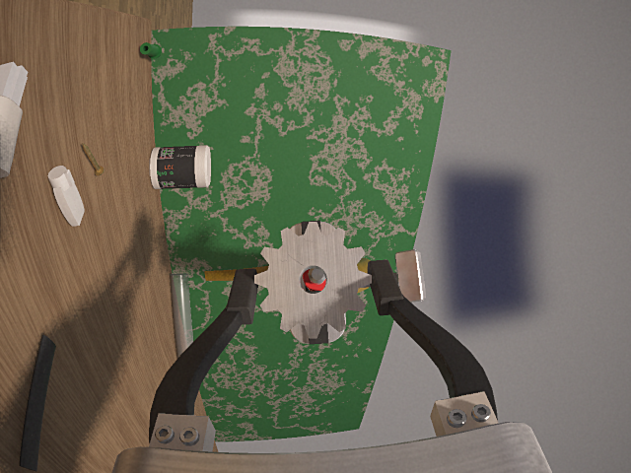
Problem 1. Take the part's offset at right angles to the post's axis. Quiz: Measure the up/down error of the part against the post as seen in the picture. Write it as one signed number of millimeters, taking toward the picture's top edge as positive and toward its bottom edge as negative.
-5.0 mm
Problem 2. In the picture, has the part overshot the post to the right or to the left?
It has overshot to the left.
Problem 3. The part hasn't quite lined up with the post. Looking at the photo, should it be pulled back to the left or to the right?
It should be pulled back to the right.
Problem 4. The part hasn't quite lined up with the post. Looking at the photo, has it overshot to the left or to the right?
It has overshot to the left.
